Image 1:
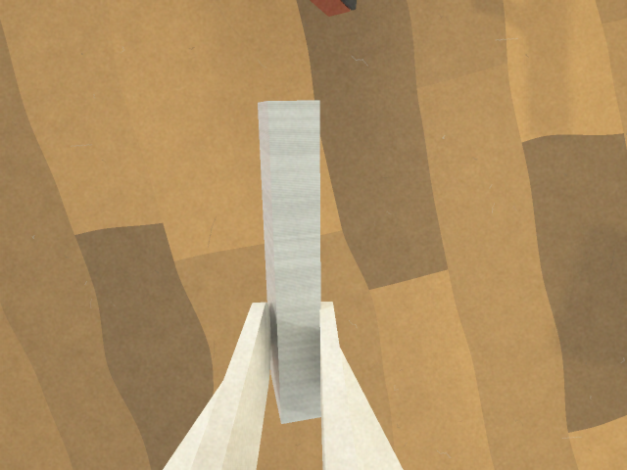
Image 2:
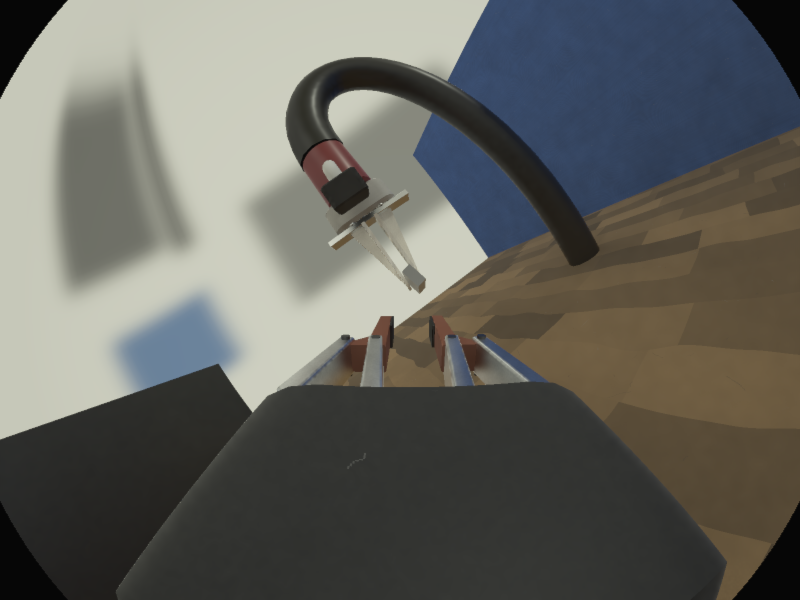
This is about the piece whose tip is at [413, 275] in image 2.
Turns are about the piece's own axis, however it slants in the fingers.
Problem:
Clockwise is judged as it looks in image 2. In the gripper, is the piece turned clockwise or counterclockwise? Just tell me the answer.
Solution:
Counterclockwise

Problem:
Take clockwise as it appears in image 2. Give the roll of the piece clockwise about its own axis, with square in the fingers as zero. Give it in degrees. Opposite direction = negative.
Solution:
-13

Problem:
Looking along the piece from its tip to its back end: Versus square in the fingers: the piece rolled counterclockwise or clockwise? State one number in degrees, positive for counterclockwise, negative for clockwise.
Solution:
13

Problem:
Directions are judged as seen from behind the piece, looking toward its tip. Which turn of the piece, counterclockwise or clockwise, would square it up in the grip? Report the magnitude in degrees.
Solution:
Counterclockwise, 13 deg
